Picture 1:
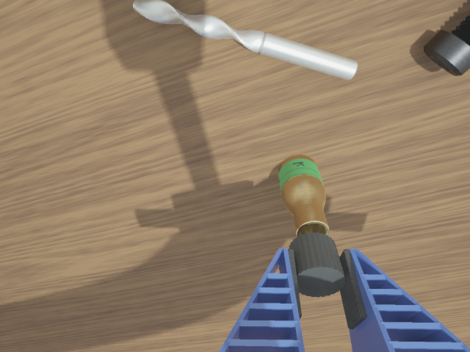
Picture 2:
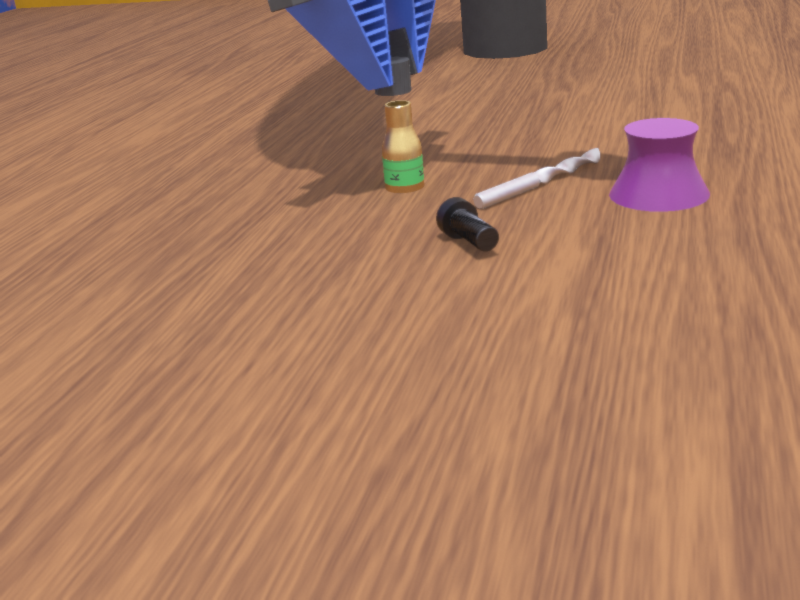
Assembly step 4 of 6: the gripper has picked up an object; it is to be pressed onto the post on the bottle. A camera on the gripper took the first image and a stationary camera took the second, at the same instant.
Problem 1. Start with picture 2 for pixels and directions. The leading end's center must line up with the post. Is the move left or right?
right
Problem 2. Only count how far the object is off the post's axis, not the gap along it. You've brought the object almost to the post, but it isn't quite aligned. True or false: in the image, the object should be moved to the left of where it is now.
False
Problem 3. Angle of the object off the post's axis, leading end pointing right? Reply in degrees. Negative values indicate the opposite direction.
-1
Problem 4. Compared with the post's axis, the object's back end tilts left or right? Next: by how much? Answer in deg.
right, 1 degree
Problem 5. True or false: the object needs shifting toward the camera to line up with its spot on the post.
True
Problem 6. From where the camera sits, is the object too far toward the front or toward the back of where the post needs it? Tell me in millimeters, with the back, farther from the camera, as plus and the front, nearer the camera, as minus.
+2.6 mm
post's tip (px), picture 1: [312, 232]
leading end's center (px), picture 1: [311, 248]
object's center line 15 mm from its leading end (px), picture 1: [318, 279]
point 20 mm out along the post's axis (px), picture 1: [322, 272]
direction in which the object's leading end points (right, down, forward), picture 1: [0.05, -0.59, 0.81]
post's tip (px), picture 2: [397, 103]
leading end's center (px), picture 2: [393, 91]
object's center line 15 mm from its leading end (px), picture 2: [391, 63]
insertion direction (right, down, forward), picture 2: [0.09, 0.90, 0.43]
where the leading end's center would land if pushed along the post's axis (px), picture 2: [394, 102]
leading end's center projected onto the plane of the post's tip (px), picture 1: [309, 237]
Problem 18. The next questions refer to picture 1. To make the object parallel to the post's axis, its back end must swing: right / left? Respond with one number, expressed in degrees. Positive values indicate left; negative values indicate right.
-1
